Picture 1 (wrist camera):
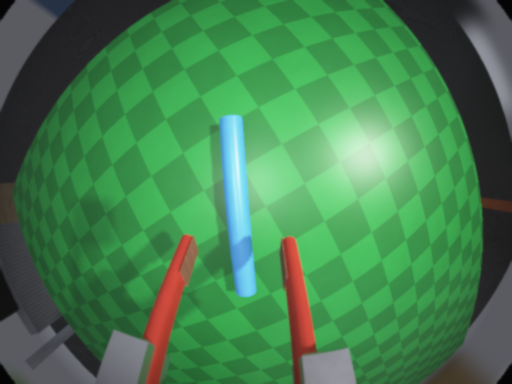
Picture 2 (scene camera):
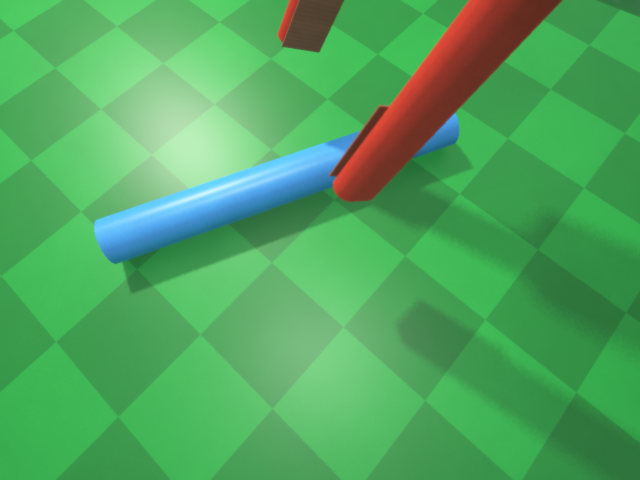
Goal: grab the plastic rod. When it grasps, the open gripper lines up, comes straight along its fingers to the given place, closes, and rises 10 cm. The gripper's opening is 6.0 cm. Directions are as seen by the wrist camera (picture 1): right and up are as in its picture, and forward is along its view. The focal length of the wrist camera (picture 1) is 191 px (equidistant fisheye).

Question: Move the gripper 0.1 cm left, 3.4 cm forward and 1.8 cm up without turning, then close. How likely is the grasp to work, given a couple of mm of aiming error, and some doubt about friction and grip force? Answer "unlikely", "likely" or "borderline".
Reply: likely
